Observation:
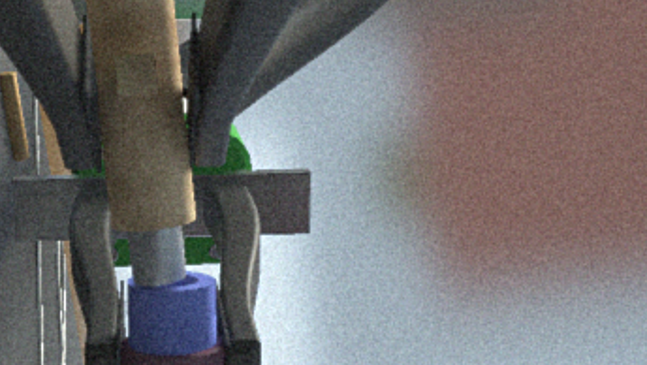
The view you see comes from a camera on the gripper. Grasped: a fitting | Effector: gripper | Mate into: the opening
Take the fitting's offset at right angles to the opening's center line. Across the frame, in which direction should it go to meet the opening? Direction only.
right
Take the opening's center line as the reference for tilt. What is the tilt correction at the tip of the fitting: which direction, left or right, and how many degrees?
Left, 4.6°
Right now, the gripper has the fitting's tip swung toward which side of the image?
Right
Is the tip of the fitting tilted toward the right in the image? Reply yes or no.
yes
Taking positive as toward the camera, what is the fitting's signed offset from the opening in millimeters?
+3 mm
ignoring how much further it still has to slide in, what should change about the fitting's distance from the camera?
make it farther
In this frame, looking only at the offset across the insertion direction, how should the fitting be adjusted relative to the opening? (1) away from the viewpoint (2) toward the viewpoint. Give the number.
1
